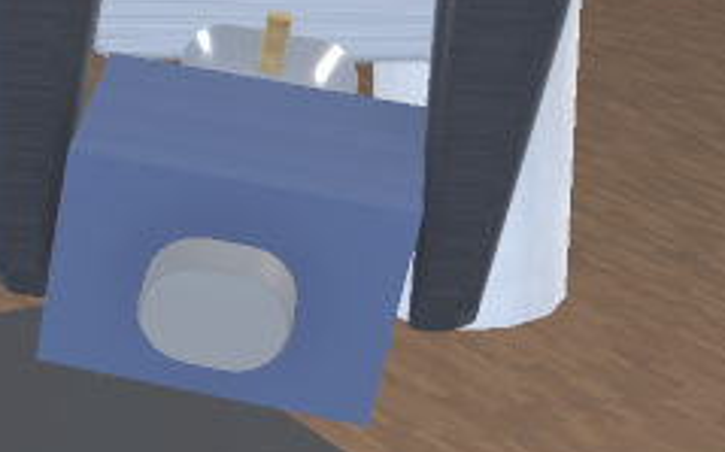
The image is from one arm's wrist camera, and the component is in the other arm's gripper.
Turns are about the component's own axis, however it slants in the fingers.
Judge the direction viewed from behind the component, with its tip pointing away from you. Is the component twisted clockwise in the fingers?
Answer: no

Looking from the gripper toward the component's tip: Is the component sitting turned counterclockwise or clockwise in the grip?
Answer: counterclockwise
